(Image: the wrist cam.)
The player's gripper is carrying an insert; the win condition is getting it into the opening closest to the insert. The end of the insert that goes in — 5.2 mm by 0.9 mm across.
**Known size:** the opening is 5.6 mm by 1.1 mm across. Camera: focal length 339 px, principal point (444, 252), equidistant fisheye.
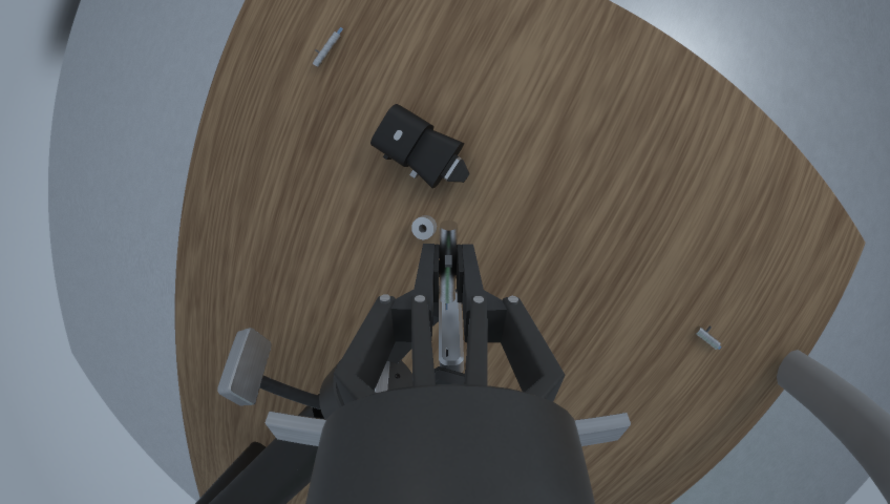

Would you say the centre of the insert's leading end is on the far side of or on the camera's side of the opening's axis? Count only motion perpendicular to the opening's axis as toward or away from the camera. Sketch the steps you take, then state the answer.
Tip at (446, 307), opening at (446, 306)
Gap along the axis ≈ 4.2 mm
Pushed straight in, it lands at (447, 311)
Its miss has a component of 5.1 px towards the camera
Scale that way ≈ 1.25 px/mm
Offset = 5.1 / 1.25 = 4.1 mm
Answer: Camera's side
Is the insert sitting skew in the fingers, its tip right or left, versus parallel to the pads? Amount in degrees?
0°
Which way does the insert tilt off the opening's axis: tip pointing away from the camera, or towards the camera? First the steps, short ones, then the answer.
If it were straight, the insert would be seen about 37° from end-on
It's seen about 48° from end-on
Its back end leans 48 - 37 = 11° away from the camera, so its tip points towards the camera
Answer: Towards
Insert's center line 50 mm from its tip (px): (448, 237)
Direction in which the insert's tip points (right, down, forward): [-0.01, 0.84, 0.54]
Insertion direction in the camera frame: [0.05, 0.73, 0.69]
